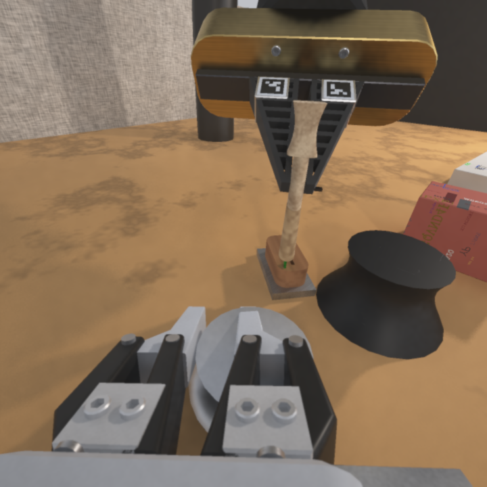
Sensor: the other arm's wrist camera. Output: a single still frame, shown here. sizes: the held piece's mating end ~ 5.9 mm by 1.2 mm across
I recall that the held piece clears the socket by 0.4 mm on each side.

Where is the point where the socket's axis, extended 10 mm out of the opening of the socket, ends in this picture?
(293, 246)

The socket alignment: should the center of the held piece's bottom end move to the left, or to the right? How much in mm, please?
3.2 mm right

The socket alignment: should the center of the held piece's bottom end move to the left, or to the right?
right

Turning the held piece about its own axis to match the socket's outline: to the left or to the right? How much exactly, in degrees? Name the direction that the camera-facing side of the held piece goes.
Can't tell exactly from this view: probably between 11 degrees right and 50 degrees right. I'd look again from closer, or from another side.

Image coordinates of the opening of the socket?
(291, 260)

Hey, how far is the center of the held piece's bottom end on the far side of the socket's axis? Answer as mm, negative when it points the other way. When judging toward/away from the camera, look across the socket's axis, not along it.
-6.3

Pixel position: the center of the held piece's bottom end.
(284, 265)

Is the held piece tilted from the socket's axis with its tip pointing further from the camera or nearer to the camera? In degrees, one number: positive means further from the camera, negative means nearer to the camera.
-2

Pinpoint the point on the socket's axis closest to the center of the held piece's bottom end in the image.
(291, 259)

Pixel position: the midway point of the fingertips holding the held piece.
(297, 188)

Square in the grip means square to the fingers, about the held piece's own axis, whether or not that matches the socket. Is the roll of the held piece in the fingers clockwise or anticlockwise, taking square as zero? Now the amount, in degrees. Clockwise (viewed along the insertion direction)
Hard to tell from this view: somewhere between 19 degrees clockwise and 20 degrees anticlockwise. I'd look again from closer, or from another side.

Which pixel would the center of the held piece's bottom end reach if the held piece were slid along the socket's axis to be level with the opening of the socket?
(284, 266)
